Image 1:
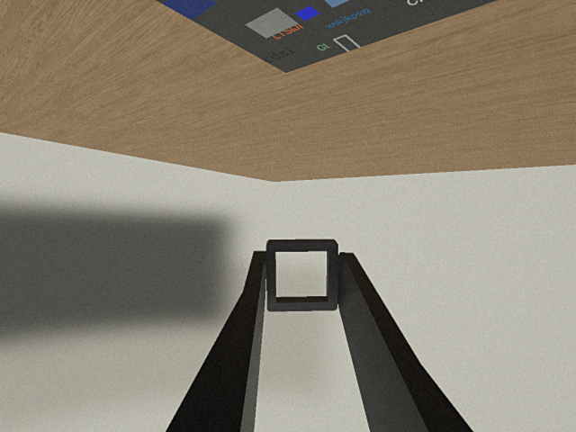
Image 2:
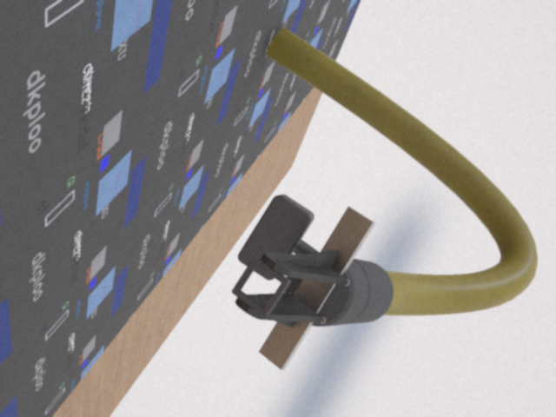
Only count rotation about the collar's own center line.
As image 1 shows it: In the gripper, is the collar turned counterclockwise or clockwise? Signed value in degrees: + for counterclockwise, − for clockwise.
1.7
